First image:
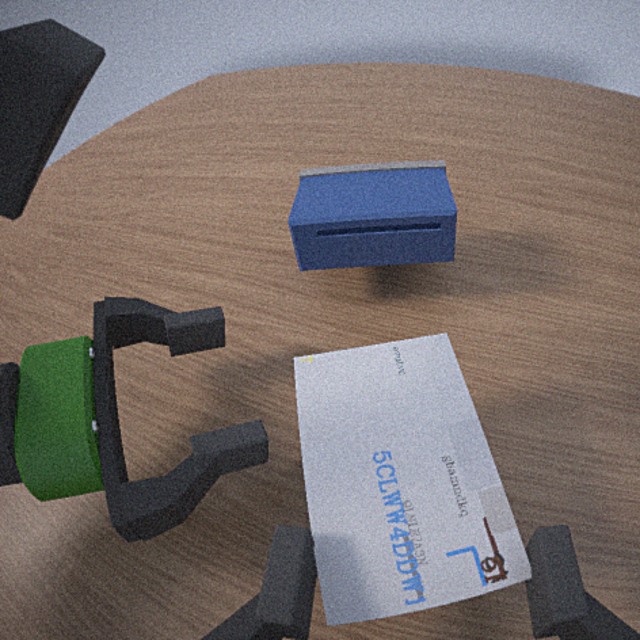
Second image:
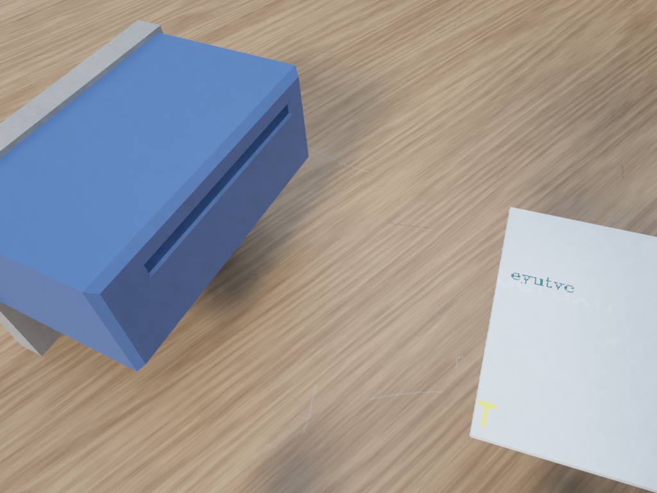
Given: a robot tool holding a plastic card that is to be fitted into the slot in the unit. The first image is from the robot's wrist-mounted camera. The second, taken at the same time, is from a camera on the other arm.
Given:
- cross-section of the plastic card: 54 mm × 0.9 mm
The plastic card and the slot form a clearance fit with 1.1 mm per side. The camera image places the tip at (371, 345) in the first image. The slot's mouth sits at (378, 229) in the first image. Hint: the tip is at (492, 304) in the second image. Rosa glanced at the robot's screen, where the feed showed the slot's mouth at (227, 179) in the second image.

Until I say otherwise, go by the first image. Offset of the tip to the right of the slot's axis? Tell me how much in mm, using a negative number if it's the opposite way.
-3.5
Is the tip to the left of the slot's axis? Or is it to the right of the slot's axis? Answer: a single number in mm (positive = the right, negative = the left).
-3.5
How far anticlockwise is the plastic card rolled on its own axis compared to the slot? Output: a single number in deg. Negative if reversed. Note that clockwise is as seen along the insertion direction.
-2.0
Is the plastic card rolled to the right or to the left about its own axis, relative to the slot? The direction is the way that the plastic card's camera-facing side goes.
Right
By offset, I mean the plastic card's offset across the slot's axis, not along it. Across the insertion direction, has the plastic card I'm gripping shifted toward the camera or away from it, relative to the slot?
It has shifted away from the camera.
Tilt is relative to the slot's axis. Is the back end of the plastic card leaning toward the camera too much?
No
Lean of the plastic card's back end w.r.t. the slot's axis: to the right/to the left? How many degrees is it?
Right, 9.3 degrees
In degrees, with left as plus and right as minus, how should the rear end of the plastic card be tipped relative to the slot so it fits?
+9.3°
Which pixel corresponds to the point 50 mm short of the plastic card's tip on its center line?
(402, 483)
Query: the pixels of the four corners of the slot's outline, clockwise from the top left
(316, 231), (441, 223), (440, 229), (317, 237)
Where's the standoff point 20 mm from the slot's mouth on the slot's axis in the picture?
(379, 256)
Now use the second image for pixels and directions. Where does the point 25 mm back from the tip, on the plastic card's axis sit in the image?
(632, 338)
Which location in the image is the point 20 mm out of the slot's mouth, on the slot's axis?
(305, 205)
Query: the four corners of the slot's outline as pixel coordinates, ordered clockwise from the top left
(289, 103), (290, 113), (151, 274), (146, 265)
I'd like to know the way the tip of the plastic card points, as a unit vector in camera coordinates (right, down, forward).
[-0.95, -0.23, 0.22]
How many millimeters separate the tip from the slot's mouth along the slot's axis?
62.7 mm
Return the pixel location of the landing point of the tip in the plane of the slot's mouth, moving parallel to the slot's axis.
(223, 208)
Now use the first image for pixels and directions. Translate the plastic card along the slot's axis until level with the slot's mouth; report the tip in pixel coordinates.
(371, 240)
